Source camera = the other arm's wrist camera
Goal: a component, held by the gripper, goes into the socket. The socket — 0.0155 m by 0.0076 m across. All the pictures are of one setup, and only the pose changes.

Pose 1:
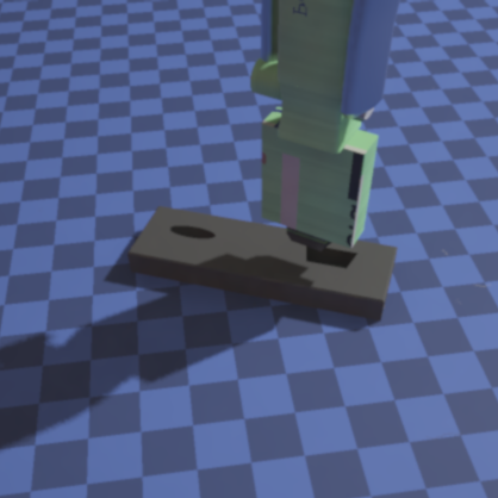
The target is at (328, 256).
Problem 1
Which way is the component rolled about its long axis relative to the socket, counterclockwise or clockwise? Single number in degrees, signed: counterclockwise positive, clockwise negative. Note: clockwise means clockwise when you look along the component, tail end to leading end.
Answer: -12
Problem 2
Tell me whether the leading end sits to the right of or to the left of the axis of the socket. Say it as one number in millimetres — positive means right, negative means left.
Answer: -5.5
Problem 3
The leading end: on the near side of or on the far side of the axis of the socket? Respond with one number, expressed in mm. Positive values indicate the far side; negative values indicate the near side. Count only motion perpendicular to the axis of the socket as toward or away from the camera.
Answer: -1.4
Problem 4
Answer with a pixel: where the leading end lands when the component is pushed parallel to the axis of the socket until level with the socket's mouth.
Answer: (309, 258)
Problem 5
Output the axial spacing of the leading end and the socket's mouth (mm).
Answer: 6.8 mm

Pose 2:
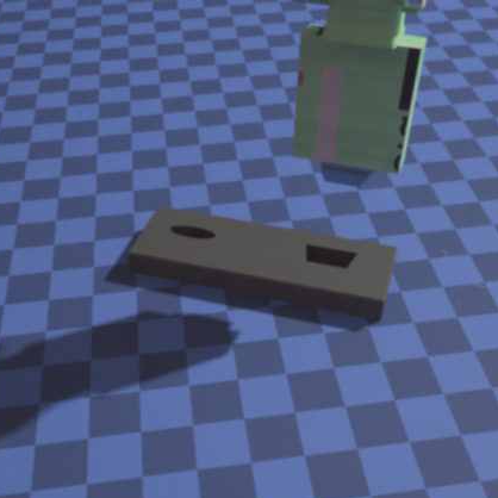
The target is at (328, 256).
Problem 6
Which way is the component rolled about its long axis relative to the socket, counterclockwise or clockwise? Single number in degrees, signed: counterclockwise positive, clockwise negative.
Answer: -2
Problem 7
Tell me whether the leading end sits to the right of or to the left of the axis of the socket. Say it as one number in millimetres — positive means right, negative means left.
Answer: 2.4
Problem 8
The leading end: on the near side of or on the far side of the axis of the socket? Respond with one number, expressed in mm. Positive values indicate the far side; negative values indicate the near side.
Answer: -0.5
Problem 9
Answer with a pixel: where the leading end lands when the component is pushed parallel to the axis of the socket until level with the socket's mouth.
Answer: (337, 258)
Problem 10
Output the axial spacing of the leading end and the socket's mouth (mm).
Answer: 26.3 mm

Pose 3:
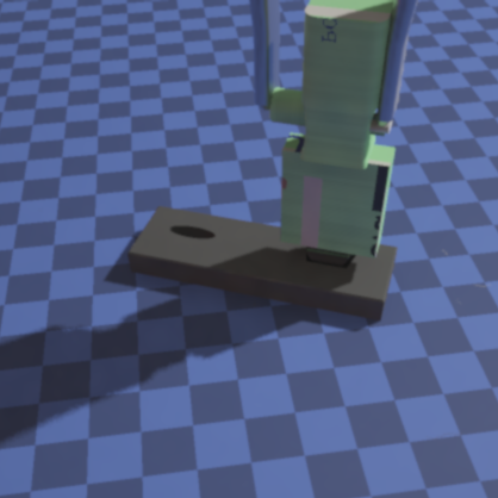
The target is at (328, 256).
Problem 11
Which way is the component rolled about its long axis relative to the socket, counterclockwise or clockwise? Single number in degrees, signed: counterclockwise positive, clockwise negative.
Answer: 0
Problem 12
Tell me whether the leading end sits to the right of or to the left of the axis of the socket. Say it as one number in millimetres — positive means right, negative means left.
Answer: 0.0
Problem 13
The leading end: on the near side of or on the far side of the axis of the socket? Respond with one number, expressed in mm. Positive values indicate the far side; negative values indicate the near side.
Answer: 0.0
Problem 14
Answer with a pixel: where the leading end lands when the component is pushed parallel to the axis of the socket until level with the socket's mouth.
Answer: (328, 256)
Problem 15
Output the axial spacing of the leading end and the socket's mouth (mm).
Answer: 0.2 mm

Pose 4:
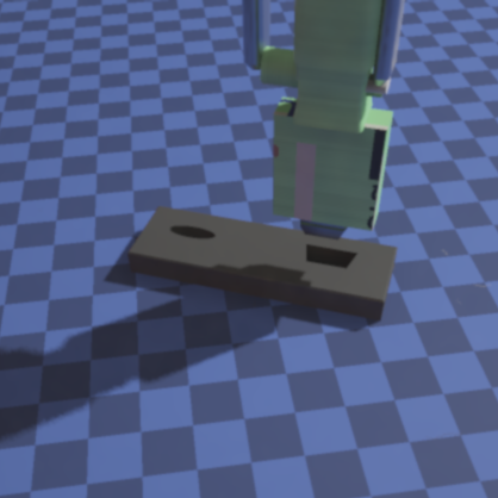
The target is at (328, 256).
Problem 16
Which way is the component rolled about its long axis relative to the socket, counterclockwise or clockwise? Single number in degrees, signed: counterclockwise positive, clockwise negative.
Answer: 0
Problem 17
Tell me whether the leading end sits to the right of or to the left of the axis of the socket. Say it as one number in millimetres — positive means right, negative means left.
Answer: -2.0
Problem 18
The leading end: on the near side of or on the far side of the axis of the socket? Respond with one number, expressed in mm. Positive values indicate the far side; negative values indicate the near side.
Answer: -1.9
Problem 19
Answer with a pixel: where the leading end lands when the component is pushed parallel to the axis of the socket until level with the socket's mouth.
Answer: (321, 260)
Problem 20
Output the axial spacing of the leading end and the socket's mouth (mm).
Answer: 10.6 mm

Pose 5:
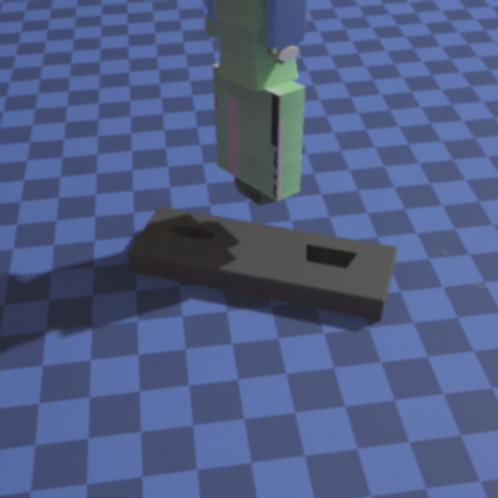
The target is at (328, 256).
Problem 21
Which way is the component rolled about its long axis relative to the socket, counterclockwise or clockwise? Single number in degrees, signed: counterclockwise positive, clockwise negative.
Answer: -33
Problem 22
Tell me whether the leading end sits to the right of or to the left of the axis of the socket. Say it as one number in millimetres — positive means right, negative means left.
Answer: -21.4
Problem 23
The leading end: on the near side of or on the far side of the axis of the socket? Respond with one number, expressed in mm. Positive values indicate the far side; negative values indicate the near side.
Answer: 14.2
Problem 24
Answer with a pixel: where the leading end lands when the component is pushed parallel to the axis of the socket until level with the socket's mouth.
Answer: (257, 224)
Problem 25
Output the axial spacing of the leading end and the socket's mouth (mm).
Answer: 10.1 mm

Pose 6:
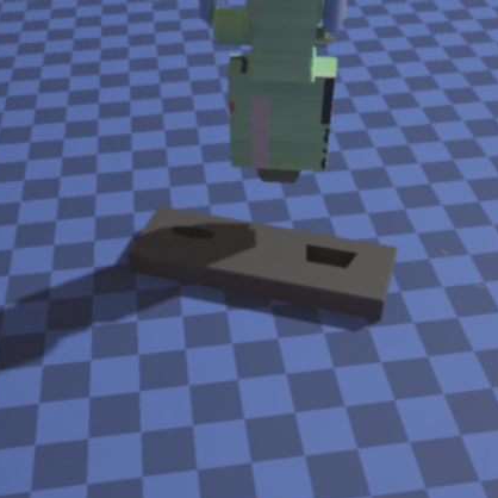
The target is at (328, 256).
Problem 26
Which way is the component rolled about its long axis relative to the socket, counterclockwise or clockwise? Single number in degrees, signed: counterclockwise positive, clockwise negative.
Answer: 12
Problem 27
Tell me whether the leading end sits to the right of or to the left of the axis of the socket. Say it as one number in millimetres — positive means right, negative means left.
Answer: -15.8
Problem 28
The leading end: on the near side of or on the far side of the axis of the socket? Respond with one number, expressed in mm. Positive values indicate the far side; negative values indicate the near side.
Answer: 19.4
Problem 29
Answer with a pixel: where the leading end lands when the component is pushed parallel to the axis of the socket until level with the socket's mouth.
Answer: (278, 213)
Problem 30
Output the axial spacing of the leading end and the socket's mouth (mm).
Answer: 13.5 mm

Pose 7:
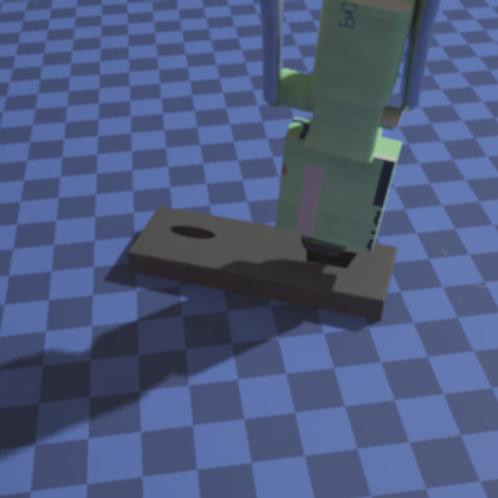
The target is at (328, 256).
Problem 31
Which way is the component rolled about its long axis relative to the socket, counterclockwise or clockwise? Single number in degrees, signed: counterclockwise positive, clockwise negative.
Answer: -1
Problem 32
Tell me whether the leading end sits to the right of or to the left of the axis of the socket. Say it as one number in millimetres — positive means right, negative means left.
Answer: -1.9
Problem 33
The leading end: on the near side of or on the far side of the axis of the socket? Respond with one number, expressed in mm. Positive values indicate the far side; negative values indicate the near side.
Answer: -2.3
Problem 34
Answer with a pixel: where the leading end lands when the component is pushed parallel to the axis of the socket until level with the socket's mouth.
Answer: (321, 261)
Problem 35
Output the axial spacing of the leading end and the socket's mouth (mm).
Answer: 5.4 mm

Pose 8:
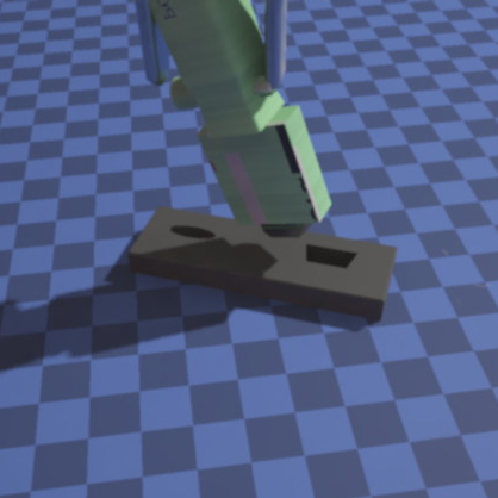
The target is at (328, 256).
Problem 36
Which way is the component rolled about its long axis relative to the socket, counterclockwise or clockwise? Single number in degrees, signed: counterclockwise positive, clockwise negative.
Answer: -10
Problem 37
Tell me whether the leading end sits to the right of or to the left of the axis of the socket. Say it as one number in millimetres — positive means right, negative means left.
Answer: -11.7
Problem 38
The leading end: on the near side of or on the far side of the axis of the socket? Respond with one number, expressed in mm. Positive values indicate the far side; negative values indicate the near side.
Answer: 2.4
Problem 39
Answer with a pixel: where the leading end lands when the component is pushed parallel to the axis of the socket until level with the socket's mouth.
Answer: (288, 249)
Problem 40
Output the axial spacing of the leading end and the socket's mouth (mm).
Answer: 6.6 mm
